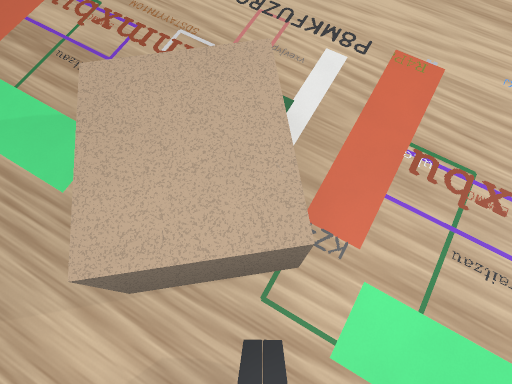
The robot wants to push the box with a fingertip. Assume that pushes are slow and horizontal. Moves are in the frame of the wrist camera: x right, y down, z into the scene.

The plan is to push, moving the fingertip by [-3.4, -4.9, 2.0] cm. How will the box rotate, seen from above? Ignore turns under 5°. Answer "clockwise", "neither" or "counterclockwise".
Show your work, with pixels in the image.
The push goes from [262, 351] to [190, 227].
In the image, it goes mostly up.
The center of mass is at [196, 172]. Projected to the push's height, it's at [202, 184].
The push's line passes left of the center of mass.
Pushing up, left of the center of mass, turns it clockwise.
Answer: clockwise

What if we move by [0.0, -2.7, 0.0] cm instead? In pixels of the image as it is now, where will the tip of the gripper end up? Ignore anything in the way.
[262, 285]

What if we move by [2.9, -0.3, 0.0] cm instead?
[332, 343]

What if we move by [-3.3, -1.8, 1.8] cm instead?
[192, 295]

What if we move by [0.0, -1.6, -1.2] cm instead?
[263, 324]
